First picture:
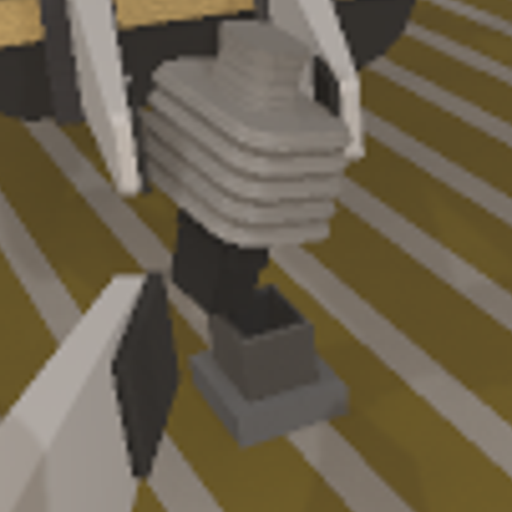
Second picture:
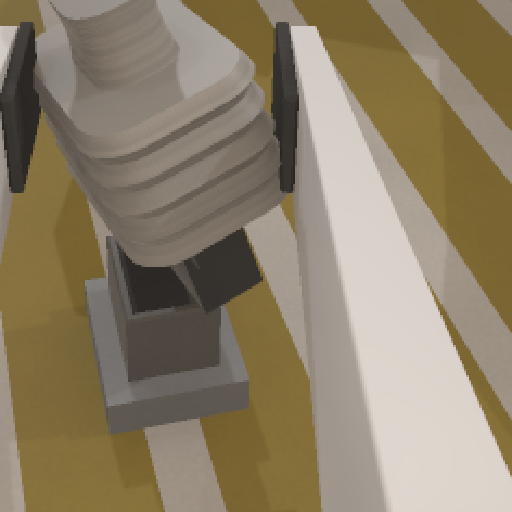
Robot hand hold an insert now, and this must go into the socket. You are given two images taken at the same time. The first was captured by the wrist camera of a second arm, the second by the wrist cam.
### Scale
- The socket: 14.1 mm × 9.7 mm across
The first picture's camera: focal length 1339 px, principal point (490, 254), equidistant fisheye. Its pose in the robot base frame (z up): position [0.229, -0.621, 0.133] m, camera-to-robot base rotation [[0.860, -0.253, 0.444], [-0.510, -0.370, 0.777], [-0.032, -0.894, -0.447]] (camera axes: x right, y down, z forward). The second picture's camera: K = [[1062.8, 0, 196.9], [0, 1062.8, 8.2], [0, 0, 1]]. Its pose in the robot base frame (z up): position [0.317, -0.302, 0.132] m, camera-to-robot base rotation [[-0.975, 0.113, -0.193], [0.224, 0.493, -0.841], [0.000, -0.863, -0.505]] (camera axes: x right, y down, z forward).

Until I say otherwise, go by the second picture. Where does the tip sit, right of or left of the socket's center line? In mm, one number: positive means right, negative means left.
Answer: +7.9
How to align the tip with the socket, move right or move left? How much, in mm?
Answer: left, 7.9 mm
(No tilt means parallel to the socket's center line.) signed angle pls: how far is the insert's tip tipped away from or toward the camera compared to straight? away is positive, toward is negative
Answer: -2°
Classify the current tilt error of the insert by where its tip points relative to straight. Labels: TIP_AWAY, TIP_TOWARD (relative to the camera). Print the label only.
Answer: TIP_TOWARD
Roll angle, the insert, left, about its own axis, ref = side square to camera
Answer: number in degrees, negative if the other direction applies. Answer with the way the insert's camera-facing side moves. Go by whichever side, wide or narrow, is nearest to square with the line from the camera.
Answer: -11
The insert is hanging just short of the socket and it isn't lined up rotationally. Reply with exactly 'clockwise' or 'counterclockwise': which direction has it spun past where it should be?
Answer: counterclockwise
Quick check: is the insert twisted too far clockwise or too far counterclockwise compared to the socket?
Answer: counterclockwise
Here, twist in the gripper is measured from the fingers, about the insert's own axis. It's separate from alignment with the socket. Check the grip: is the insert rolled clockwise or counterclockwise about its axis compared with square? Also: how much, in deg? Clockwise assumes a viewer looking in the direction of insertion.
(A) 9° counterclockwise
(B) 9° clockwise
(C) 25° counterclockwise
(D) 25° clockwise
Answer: C
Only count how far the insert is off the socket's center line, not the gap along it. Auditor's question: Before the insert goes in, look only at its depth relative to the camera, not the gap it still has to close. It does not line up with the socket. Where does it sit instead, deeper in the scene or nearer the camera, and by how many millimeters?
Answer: Nearer the camera, 3.9 mm
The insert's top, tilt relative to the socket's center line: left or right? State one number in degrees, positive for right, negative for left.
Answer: -18
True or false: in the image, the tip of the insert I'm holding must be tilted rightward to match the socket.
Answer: False
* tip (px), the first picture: (209, 295)
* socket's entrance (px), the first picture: (257, 311)
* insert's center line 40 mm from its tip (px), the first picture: (254, 88)
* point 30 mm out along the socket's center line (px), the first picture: (238, 157)
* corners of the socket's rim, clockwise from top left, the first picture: (218, 302), (267, 289), (297, 320), (246, 335)
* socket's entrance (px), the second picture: (161, 269)
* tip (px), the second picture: (214, 273)
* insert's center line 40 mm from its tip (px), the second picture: (122, 46)
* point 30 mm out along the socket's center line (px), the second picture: (157, 105)
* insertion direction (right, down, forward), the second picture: [0.00, 0.86, 0.51]
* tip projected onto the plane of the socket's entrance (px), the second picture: (214, 287)
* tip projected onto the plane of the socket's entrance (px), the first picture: (211, 309)
